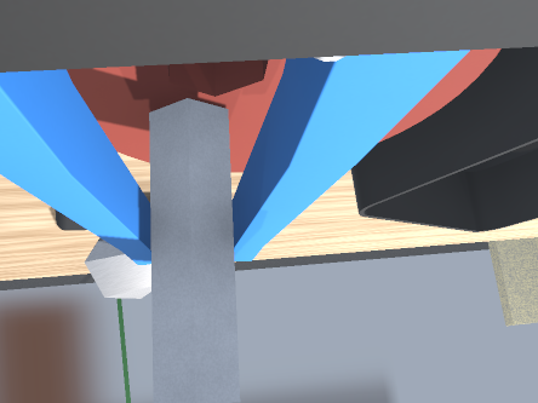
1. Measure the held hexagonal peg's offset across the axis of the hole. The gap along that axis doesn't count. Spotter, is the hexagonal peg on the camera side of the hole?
No
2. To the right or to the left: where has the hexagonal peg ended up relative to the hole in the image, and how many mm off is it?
To the left, 9.6 mm
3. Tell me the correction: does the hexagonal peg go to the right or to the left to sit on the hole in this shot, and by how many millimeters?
To the right, 9.6 millimeters
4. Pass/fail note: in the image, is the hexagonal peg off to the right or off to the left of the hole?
Off to the left
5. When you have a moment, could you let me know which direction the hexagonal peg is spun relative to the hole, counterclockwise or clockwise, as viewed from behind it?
Counterclockwise
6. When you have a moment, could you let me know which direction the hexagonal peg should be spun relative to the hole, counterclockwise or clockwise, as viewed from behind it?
Clockwise
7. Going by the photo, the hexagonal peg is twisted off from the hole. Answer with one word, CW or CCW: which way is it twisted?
CCW
